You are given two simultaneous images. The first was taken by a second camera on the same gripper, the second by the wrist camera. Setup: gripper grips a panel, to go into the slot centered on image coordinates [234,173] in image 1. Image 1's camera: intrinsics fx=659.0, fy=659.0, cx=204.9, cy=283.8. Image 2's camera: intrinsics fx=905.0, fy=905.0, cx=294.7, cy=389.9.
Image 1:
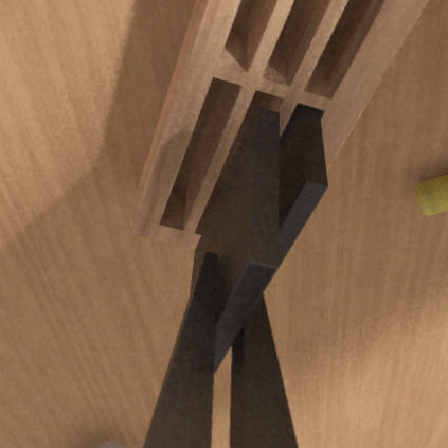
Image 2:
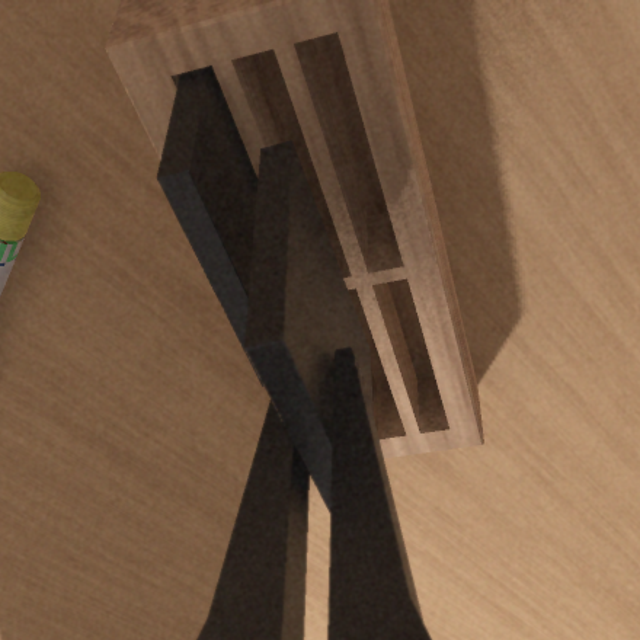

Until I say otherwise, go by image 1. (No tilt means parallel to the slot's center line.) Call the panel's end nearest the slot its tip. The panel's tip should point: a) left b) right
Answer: a
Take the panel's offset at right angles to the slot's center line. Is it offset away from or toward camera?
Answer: Toward
